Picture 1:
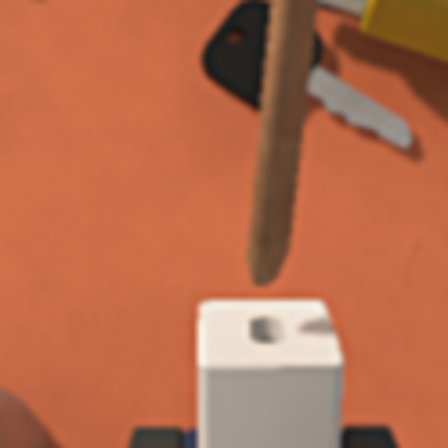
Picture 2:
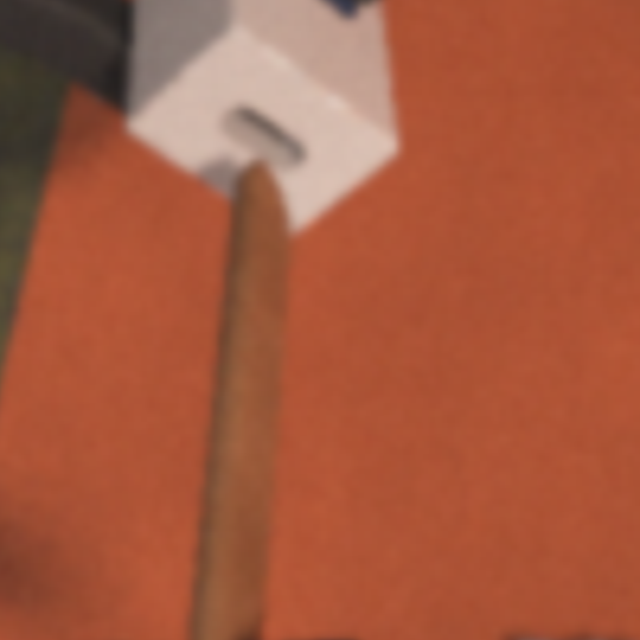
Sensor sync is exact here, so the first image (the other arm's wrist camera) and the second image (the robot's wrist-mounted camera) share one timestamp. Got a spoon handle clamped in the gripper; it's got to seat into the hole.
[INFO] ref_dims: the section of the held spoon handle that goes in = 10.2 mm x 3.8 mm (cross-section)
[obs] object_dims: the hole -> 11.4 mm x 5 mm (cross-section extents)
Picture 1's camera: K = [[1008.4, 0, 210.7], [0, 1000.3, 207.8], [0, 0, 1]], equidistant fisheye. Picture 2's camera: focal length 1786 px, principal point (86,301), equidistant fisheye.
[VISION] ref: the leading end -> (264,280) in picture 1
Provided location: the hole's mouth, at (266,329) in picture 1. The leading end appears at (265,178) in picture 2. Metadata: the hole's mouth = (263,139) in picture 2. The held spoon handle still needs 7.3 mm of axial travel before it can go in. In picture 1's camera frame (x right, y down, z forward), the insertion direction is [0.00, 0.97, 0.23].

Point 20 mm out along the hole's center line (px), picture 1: (269,189)
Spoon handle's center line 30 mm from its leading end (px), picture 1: (289,63)
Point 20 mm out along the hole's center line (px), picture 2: (266,262)
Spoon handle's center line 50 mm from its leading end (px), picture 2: (232,568)
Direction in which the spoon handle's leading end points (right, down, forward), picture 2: [0.12, -0.75, 0.66]
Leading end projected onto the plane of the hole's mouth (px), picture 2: (264,136)
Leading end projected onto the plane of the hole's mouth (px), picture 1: (264,330)
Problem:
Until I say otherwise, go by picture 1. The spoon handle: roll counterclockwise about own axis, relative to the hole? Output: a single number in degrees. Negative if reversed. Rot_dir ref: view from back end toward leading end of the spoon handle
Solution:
-24
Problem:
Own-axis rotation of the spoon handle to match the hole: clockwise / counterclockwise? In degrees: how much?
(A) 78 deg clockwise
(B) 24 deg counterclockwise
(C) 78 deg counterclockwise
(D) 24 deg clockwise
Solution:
B
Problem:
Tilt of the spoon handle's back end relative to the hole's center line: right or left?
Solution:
Right
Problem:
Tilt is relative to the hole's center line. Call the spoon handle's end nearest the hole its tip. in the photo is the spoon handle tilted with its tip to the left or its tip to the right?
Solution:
left
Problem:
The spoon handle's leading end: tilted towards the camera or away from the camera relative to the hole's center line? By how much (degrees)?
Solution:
0 deg
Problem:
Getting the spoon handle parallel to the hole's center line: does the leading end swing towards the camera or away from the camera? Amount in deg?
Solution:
0 deg
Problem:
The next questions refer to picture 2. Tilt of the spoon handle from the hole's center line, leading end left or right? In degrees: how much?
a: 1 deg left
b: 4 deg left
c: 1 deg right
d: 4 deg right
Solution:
d
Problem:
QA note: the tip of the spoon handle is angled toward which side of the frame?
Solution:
Right
